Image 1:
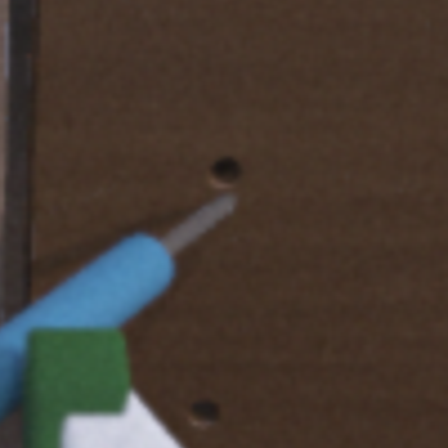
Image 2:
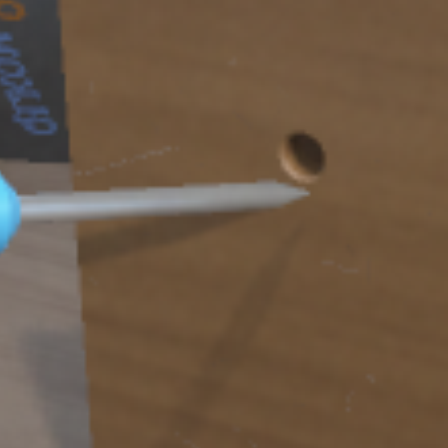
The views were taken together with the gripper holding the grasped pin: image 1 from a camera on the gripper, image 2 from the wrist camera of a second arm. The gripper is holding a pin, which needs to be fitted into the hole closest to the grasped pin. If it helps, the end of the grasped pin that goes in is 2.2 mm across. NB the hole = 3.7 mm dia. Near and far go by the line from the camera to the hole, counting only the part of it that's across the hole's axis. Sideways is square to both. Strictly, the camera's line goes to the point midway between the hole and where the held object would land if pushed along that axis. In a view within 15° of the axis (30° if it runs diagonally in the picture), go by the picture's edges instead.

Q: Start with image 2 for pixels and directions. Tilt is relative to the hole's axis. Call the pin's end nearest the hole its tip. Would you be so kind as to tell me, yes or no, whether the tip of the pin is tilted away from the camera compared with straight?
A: No

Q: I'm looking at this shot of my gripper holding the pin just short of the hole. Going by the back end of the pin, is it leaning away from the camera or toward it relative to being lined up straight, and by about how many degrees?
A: Away from the camera, 12°

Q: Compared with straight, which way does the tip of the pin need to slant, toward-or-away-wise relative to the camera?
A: Away from the camera

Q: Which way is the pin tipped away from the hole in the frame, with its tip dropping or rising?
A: dropping

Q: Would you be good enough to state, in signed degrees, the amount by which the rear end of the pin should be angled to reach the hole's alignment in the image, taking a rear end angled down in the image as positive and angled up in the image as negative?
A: +30°

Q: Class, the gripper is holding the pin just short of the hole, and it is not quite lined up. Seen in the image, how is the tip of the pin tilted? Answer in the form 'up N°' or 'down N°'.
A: down 30°

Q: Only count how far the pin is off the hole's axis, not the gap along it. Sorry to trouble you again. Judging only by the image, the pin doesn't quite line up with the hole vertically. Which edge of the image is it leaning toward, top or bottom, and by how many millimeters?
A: Bottom, 2.5 mm
